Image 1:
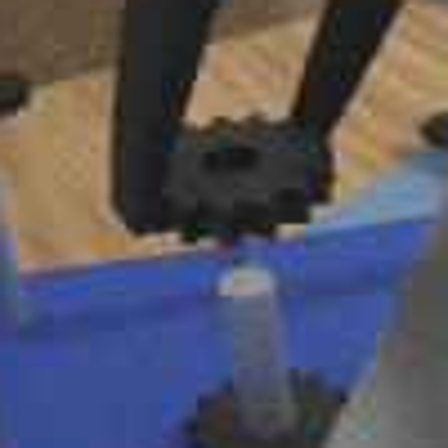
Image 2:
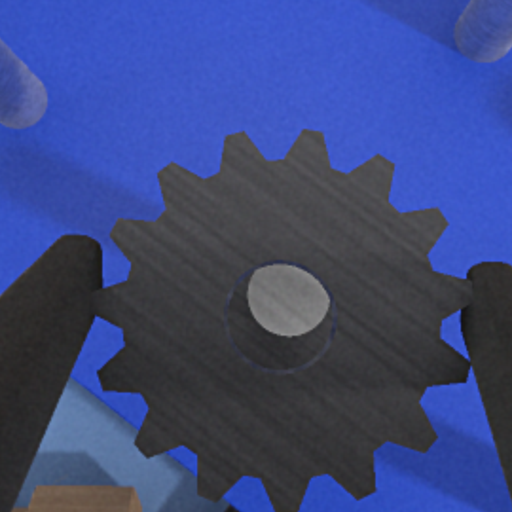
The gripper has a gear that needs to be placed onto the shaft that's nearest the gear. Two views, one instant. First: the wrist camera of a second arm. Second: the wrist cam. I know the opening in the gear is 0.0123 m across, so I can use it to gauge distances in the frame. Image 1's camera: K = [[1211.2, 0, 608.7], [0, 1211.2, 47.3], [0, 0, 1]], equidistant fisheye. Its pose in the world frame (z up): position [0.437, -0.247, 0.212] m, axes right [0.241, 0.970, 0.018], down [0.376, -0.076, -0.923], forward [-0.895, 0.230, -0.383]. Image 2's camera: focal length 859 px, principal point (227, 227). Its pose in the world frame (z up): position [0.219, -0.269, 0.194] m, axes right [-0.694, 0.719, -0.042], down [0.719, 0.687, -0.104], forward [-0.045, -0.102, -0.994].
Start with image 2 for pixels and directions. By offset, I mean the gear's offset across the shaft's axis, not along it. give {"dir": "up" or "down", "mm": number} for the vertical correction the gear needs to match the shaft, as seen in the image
{"dir": "up", "mm": 3}
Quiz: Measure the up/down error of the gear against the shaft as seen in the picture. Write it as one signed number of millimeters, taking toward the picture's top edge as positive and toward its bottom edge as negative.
-3 mm
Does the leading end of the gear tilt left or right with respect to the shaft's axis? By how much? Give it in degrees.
0.9 deg right
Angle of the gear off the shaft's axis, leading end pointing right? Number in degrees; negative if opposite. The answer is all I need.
0.9
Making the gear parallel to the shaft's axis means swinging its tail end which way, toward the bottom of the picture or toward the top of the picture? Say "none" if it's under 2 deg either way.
none
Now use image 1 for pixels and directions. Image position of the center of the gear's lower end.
(235, 192)
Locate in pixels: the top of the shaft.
(245, 282)
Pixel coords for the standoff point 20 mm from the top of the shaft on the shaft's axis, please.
(234, 201)
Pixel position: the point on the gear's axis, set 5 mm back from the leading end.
(232, 171)
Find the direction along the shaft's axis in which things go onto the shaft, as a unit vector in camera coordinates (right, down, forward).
[-0.02, 0.92, 0.38]
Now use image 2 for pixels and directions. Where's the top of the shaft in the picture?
(288, 294)
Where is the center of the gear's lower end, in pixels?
(279, 316)
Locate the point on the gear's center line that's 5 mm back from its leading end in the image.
(279, 316)
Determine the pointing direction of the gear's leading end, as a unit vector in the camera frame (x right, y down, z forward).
[0.06, 0.10, 0.99]
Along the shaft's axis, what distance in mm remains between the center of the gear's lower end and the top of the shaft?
24 mm
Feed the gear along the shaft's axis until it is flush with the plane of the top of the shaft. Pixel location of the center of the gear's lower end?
(276, 316)
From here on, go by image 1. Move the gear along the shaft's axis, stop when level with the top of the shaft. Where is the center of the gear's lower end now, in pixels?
(250, 290)
